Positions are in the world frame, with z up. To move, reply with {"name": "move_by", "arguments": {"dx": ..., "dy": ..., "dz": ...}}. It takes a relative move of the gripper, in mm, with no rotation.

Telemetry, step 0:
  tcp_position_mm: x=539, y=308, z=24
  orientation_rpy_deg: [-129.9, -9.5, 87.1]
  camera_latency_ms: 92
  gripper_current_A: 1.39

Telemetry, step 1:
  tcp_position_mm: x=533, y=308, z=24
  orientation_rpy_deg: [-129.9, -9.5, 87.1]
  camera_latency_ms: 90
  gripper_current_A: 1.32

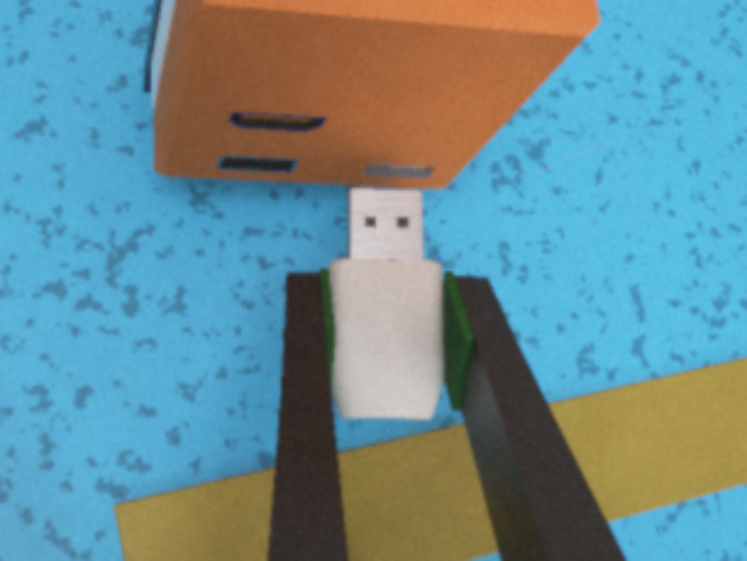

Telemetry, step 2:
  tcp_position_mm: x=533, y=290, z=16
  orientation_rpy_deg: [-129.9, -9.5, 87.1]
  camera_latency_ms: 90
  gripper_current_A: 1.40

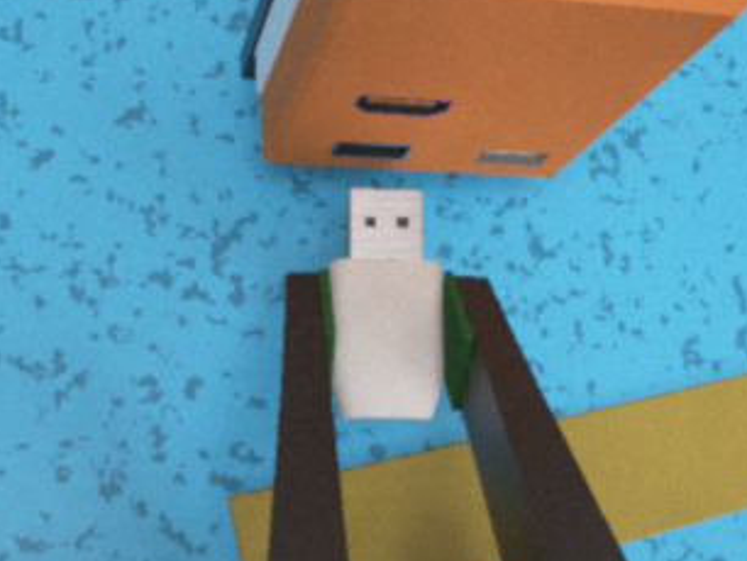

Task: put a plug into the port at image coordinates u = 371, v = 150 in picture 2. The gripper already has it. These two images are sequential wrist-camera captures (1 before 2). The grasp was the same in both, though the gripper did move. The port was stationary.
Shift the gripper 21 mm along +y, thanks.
{"name": "move_by", "arguments": {"dx": 0, "dy": 21, "dz": 0}}
